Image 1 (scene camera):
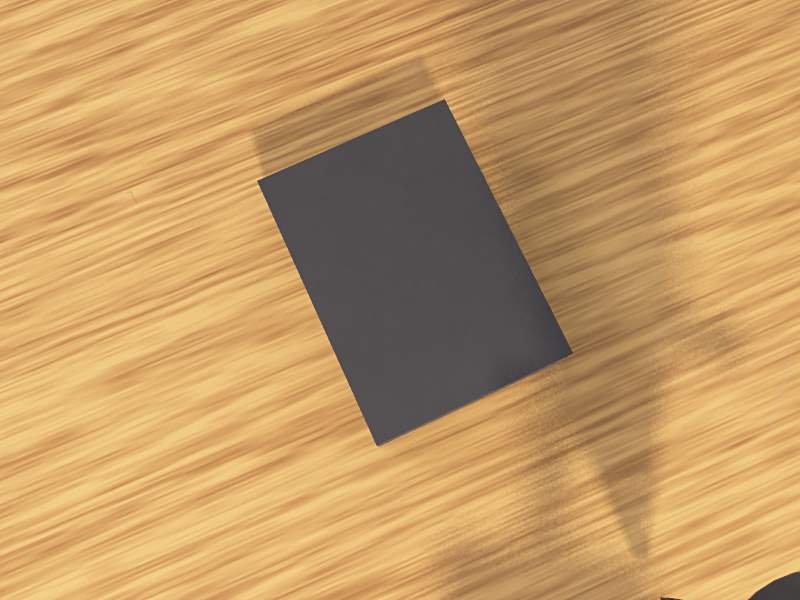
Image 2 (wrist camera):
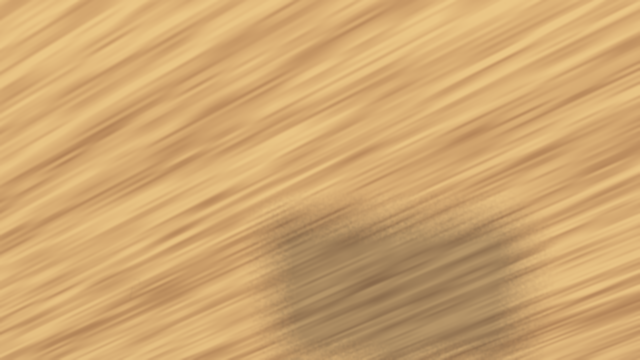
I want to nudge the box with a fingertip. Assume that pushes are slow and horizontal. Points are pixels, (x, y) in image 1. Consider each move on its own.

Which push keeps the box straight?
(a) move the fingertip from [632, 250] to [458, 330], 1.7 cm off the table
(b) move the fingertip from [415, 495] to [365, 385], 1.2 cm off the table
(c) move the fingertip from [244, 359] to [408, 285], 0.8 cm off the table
(c)

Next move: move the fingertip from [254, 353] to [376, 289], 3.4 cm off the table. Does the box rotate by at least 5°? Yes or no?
No

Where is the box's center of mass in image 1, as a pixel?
[411, 277]

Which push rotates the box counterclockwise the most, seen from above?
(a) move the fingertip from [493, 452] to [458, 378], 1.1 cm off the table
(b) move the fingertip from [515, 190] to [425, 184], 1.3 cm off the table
(b)

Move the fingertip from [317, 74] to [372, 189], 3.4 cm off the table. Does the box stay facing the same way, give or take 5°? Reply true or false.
true

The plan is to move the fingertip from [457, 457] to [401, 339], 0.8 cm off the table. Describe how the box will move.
It slides, and turns clockwise by about 15° (seen from above).

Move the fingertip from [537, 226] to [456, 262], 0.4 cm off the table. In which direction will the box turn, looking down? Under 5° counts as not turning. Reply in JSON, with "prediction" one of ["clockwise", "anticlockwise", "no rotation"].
{"prediction": "no rotation"}
